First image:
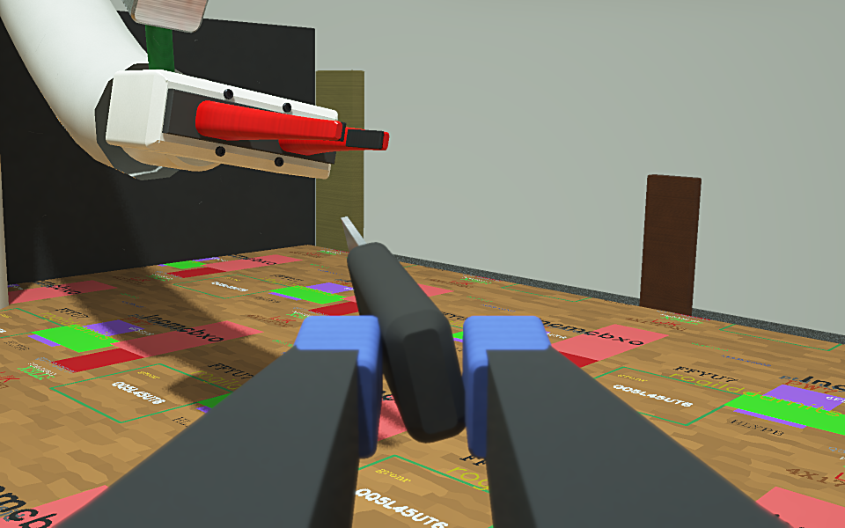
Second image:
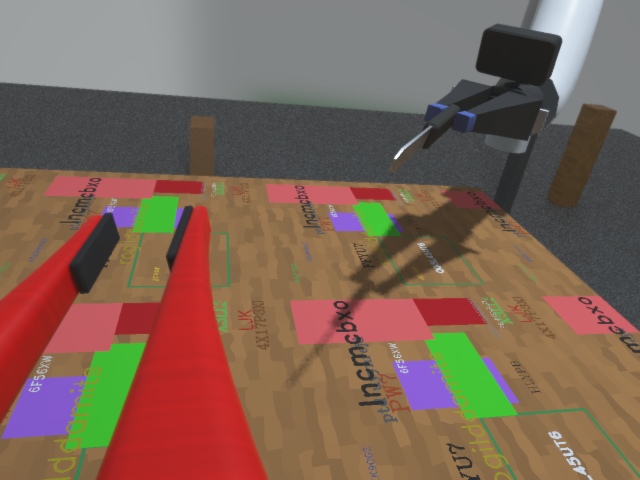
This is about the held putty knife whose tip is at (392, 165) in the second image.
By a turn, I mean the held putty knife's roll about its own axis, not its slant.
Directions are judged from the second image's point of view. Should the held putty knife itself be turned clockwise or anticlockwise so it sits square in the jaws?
anticlockwise
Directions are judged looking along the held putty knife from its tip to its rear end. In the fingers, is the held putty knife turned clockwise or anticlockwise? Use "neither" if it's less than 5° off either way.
clockwise
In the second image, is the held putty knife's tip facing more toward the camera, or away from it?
toward
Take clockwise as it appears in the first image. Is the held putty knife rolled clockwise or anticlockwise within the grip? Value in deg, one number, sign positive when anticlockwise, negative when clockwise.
13
